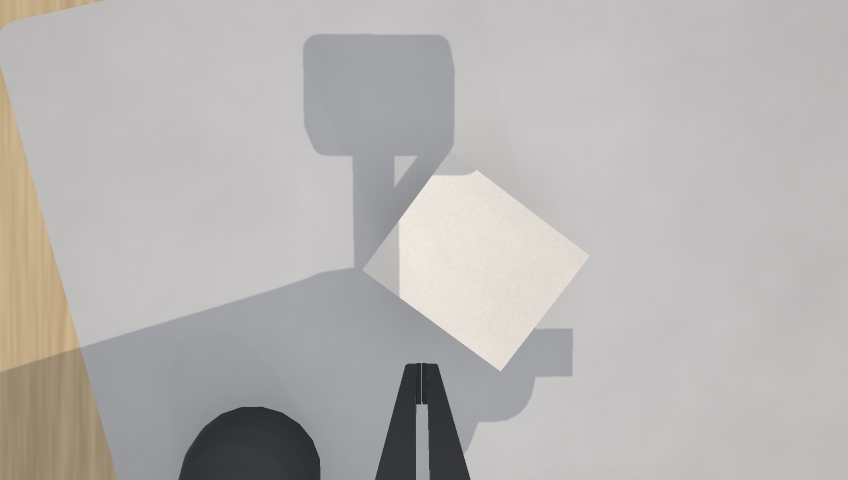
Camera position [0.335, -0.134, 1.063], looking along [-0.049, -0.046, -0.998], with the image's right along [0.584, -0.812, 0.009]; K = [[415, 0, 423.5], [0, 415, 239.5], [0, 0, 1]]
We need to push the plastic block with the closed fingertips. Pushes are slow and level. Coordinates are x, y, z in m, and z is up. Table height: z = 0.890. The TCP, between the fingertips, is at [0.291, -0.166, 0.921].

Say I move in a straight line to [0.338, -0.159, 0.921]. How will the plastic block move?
It slides, and turns counterclockwise by about 35° (seen from above).
